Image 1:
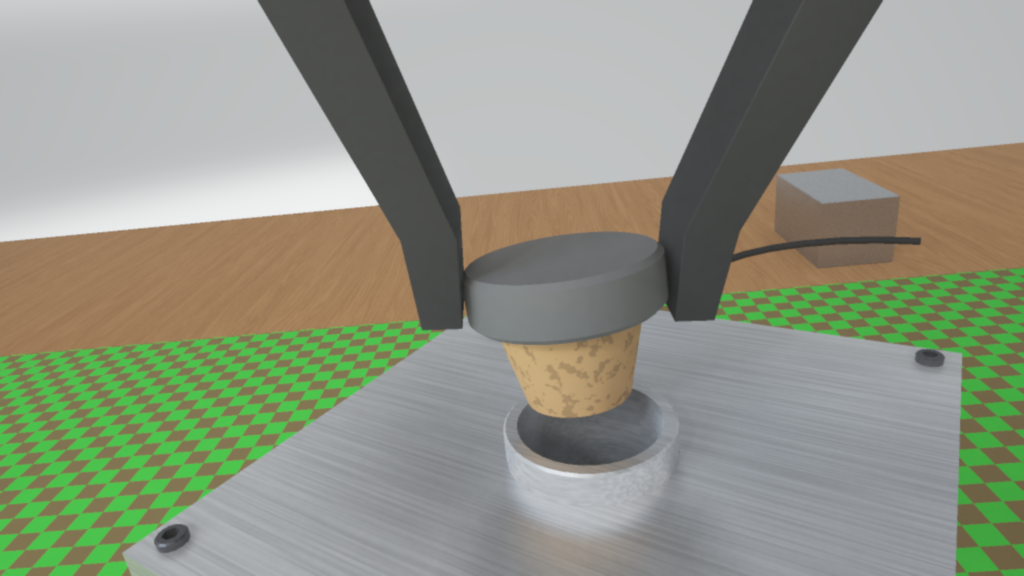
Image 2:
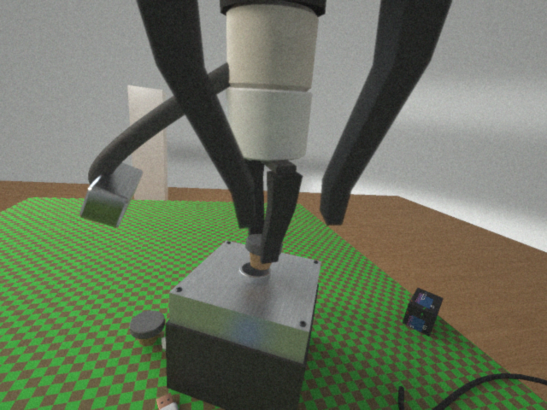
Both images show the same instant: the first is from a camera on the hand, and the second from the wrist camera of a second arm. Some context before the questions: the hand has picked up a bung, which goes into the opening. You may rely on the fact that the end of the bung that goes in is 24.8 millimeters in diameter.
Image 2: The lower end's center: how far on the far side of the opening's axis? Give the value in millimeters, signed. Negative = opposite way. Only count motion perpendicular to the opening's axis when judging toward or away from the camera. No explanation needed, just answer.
2.5

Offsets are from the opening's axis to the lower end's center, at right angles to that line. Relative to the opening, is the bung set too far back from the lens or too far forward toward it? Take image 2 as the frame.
Too far back from the lens, 2.5 mm.

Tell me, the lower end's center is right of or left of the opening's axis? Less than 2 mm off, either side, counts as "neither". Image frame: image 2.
right

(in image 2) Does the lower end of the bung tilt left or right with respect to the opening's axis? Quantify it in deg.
left, 5 deg

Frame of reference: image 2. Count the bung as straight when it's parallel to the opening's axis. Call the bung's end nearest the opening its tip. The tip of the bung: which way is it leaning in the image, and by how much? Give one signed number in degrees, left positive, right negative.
5°

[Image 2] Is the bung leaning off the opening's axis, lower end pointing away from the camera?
no
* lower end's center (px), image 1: [579, 392]
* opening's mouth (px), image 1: [589, 419]
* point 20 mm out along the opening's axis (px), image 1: [582, 316]
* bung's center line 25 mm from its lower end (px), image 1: [560, 259]
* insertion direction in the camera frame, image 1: [0.10, 0.92, 0.38]
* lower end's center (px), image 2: [260, 265]
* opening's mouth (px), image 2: [255, 268]
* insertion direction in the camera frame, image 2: [-0.11, 0.94, 0.32]
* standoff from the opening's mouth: 2.9 mm
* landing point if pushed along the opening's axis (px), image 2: [259, 267]
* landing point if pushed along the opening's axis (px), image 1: [580, 406]

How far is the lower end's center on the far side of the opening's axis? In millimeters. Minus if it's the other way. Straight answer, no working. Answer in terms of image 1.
4.6

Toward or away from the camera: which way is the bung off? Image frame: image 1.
Away from the camera
